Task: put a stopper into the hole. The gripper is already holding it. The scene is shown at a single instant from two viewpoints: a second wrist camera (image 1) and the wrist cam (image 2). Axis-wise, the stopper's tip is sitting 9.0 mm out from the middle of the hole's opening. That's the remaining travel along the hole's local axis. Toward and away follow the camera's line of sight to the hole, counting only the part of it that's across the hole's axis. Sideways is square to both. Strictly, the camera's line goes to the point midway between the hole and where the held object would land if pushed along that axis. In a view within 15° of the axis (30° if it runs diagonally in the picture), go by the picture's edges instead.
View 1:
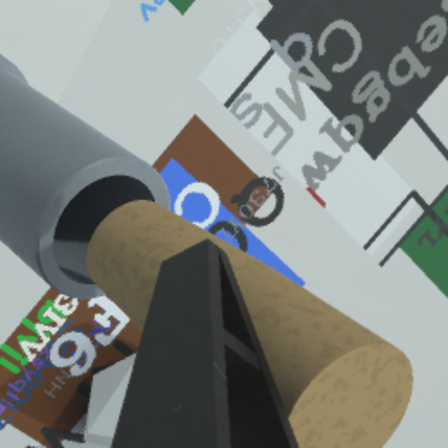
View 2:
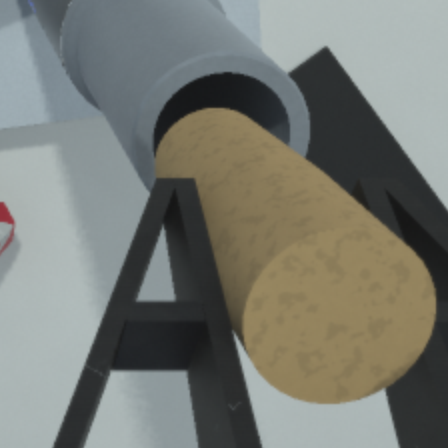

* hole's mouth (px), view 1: (105, 230)
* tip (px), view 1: (129, 246)
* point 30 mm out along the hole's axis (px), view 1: (250, 344)
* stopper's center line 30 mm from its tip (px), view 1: (295, 374)
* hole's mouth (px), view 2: (221, 138)
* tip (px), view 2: (211, 162)
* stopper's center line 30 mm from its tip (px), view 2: (307, 278)
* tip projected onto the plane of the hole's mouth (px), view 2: (191, 135)
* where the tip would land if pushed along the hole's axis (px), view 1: (91, 216)
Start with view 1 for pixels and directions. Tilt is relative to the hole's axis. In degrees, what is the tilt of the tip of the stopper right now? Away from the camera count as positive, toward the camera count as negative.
-2°
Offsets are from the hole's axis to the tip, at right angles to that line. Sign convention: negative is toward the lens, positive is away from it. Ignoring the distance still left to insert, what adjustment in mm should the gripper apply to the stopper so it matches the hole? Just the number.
3.4
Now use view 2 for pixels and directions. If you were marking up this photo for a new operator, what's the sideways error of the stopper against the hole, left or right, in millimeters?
Left, 3.4 mm
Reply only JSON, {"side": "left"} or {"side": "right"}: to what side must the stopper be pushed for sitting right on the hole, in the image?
{"side": "right"}
